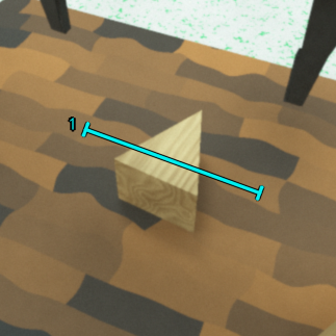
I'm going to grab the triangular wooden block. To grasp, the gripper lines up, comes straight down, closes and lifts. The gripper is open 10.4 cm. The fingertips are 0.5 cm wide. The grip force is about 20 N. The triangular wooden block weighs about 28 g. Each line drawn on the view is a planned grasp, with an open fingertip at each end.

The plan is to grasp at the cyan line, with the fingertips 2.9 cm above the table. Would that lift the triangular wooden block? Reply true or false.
true
